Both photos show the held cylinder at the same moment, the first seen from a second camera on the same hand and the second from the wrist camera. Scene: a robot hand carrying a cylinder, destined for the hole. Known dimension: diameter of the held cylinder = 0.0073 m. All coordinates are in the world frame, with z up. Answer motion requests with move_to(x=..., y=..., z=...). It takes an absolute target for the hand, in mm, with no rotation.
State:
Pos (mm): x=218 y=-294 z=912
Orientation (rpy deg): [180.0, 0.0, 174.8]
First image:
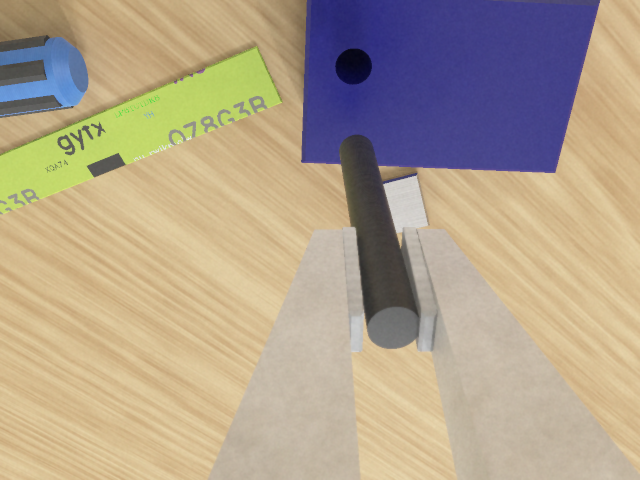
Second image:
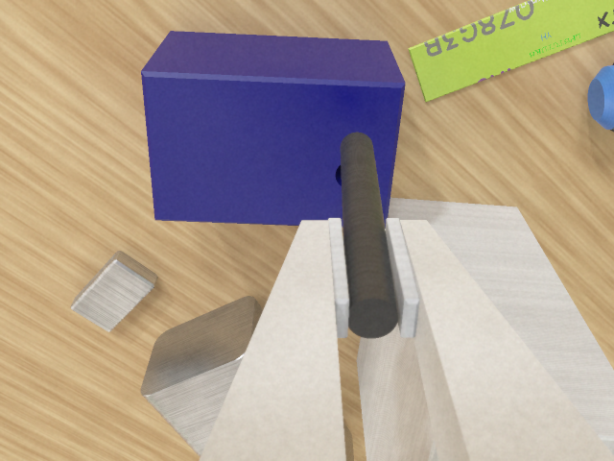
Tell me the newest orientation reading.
[180.0, 0.0, 174.8]

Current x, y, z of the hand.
x=218 y=-294 z=912

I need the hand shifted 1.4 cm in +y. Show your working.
Now at x=218 y=-294 z=912
Move by x=0 y=14 z=0
x: 218 + 0 = 218
y: -294 + 14 = -280
z: 912 + 0 = 912
Answer: move_to(x=218, y=-280, z=912)
